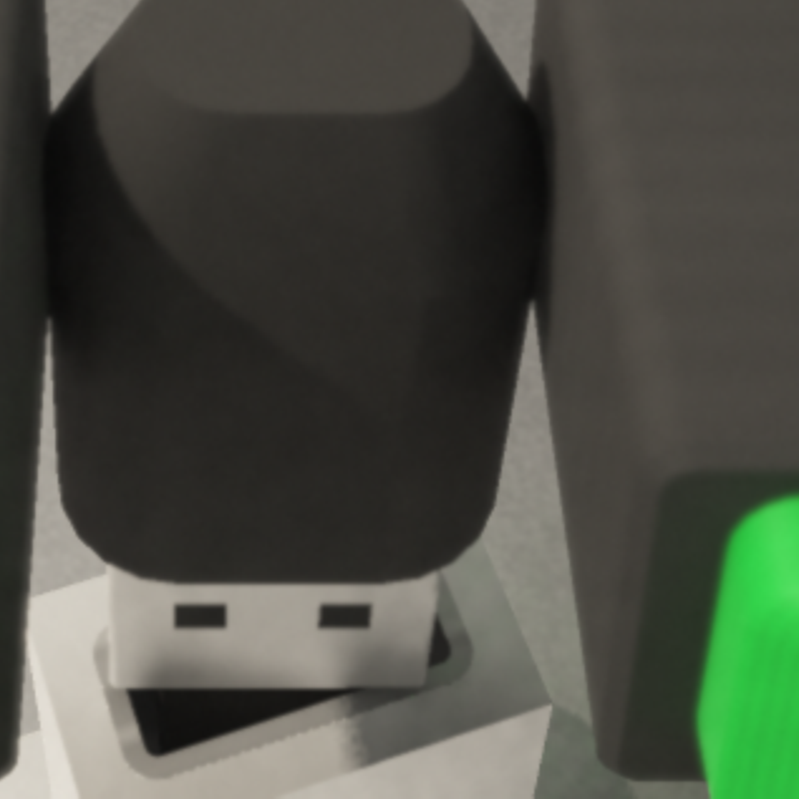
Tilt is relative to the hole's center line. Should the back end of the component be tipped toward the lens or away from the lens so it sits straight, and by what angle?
Toward the lens, 4°
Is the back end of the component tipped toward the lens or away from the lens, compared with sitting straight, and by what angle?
Away from the lens, 4°
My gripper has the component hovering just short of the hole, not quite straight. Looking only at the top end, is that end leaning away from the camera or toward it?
Away from the camera.
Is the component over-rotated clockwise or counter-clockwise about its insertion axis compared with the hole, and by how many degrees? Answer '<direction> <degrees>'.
clockwise 18
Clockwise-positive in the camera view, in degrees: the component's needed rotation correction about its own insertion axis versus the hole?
-18°
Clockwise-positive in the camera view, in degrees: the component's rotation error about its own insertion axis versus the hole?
18°
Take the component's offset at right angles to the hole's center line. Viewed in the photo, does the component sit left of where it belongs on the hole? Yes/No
Yes
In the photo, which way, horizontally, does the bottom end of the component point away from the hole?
Left
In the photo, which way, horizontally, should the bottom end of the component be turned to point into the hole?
Right
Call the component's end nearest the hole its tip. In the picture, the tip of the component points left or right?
left
